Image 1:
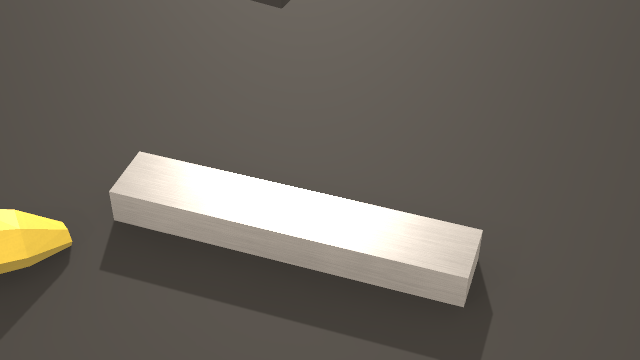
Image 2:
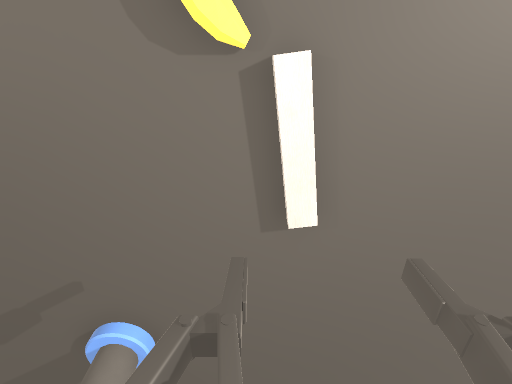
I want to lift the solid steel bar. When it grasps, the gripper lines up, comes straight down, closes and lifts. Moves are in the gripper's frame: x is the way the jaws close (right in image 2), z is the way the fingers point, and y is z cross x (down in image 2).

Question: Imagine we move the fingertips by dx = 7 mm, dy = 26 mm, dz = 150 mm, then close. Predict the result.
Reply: It swings in the fingers, since they grip too far from its center of mass.
